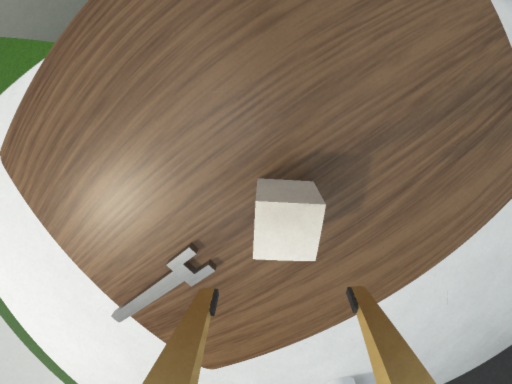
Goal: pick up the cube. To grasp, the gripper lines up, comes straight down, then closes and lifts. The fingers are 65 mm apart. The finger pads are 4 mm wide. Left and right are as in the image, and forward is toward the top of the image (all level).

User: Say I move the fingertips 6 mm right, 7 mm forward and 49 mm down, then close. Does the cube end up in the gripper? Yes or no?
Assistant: No

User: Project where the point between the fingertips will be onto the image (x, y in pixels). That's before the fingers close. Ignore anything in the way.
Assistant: (289, 230)

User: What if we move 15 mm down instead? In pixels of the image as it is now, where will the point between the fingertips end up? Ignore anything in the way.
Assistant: (282, 274)

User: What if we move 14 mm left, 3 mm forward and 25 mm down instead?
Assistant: (257, 257)
